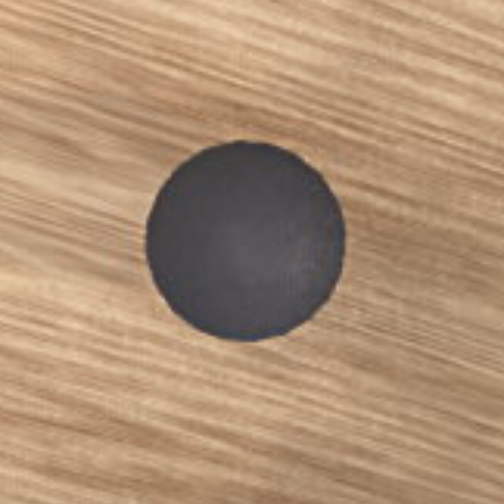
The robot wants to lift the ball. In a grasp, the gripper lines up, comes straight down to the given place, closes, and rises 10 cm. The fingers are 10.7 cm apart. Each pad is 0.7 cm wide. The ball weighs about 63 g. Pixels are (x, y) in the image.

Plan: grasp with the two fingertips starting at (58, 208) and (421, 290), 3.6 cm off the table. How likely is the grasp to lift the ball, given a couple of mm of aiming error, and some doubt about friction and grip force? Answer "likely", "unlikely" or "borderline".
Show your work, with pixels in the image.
Way in: clear.
The fingers overlap it by 2.2 cm from their tips.
Width at the pads: 5.5 cm
Once gripped, the pads press on it about 10° from head-on.
Weight: about 63 g
Center of mass: (245, 240), 0.2 cm horizontally from the middle of where it's gripped
The pads can hold that.
Answer: likely
